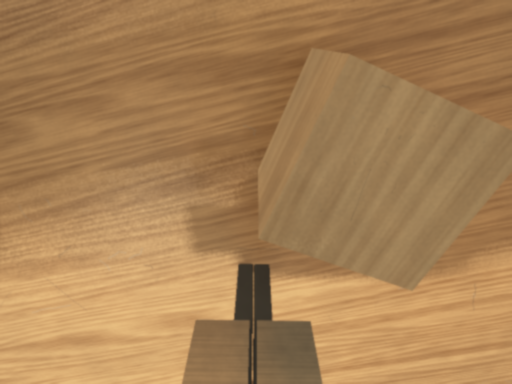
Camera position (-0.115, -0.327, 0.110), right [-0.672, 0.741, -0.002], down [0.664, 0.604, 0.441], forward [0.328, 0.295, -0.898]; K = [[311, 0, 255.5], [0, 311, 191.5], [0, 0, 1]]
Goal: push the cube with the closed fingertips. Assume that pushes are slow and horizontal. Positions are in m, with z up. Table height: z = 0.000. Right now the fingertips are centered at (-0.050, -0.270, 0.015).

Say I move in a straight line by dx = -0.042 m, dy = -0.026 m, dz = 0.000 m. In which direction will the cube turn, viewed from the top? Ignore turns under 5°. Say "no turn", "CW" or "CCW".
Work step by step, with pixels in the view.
The push goes from (253, 282) to (282, 167).
In the view, it goes mostly up.
The center of mass is at (358, 159). Projected to the push's height, it's at (351, 151).
The push's line passes left of the center of mass.
Pushing up, left of the center of mass, turns it clockwise.
Answer: CW
